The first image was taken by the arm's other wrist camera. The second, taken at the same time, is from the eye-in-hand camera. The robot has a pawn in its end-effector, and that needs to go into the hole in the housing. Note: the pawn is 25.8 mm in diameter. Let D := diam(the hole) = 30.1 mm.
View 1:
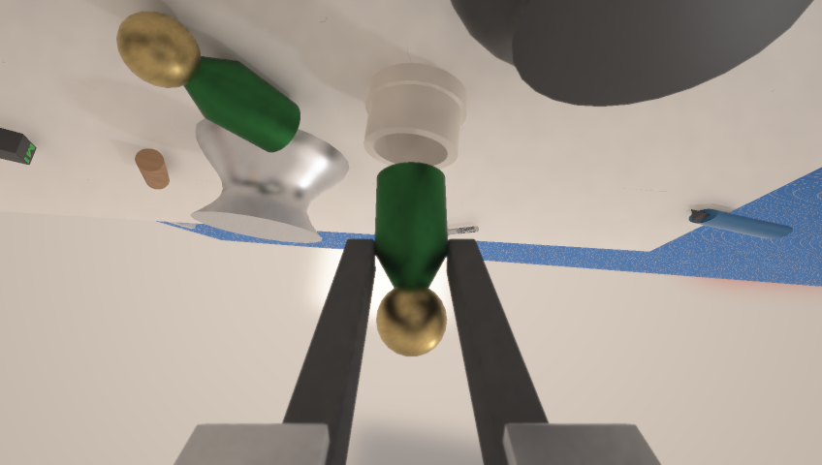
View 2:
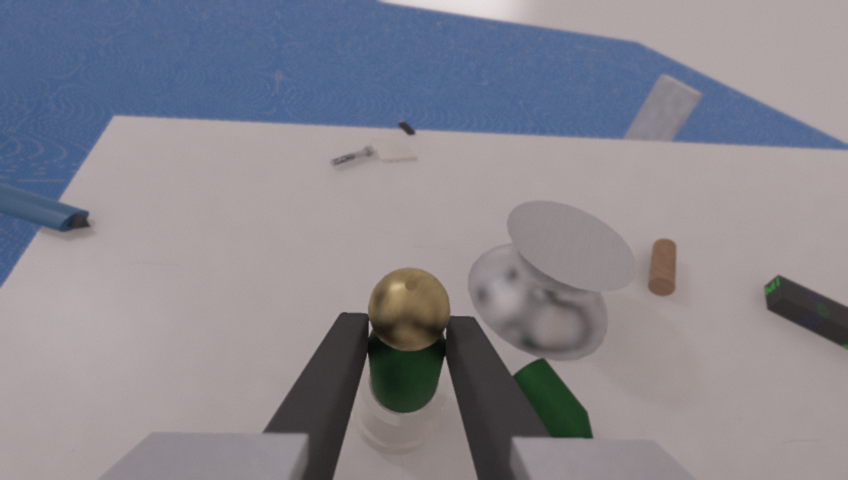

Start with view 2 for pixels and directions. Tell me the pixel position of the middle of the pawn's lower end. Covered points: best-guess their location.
[404, 378]
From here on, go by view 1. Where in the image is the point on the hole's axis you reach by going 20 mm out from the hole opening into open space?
[404, 198]
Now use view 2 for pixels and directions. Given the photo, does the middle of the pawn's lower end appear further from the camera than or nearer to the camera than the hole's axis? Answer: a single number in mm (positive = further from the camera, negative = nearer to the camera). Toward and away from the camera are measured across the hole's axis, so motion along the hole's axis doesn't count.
-6.9
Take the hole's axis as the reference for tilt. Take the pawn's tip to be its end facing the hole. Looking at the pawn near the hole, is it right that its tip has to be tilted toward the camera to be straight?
Yes
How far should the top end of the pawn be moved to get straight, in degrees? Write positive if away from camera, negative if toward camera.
+8°
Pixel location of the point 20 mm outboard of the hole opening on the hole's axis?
[411, 355]
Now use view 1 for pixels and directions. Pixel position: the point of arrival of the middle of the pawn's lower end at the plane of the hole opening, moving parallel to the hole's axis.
[415, 144]
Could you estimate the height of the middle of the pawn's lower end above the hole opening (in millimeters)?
14.1 mm
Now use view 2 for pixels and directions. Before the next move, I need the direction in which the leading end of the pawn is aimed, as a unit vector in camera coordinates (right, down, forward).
[-0.07, 0.66, 0.75]
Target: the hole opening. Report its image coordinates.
[404, 380]
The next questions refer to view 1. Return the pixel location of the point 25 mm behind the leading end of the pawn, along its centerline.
[411, 242]
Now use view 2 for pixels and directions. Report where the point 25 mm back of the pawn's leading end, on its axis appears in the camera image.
[406, 349]
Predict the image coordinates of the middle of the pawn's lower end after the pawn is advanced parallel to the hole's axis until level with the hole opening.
[399, 395]
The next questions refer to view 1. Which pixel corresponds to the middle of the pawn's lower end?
[410, 178]
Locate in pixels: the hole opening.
[410, 151]
